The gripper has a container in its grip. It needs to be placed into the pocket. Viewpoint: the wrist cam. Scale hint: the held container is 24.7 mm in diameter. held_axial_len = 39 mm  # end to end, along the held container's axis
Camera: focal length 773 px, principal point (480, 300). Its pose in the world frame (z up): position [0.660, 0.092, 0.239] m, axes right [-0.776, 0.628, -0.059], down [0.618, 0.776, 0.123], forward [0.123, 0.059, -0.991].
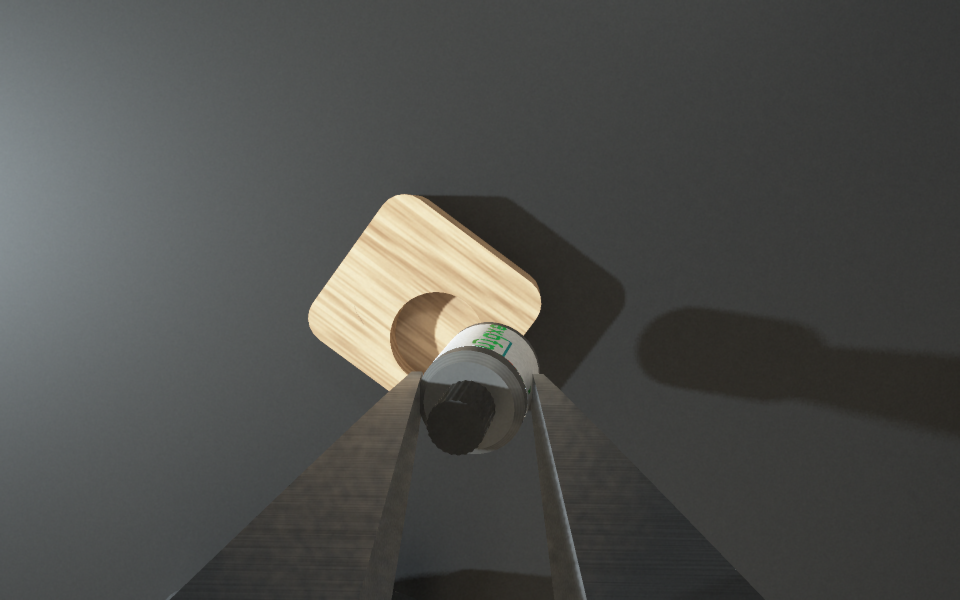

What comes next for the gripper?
Swing the container's tail end 9 degrees right and 7 degrees up in the image, pivoting on its leading end. Move the container 17.0 mm left and 3.0 mm up in the image. Then push it straight in.
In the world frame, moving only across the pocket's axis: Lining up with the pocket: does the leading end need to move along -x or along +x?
+x
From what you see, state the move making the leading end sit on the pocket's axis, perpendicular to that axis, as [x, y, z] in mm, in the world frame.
[11.3, -13.0, 0.0]
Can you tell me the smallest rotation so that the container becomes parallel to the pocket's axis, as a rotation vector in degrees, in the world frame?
[0, -12, 0]
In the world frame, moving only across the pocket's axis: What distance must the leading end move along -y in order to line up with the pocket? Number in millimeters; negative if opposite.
13.0
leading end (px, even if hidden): (493, 366)
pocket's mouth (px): (436, 339)
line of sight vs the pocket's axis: 12 degrees
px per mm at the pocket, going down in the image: 3.5
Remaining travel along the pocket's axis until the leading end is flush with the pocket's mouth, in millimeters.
Unclear from nearly end-on: probably 8 to 31 mm. A look from the side would settle it.
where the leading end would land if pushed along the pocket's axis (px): (496, 350)
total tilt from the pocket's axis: 12 degrees
